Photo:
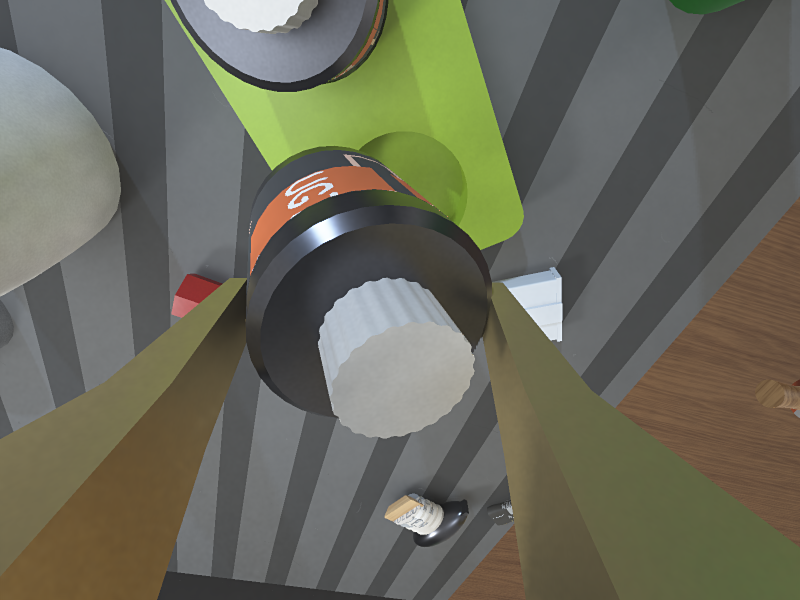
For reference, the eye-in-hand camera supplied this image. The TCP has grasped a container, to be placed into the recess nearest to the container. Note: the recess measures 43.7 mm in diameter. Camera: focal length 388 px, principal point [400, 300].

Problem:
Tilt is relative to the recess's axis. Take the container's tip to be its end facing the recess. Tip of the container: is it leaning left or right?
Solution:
Left.
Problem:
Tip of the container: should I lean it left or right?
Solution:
Right.
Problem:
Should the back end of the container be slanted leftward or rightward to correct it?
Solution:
It should be slanted leftward.
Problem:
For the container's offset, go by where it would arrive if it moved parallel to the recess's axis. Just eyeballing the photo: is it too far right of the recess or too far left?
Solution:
It's too far left.
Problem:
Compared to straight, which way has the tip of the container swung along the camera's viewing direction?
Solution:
Away from the camera
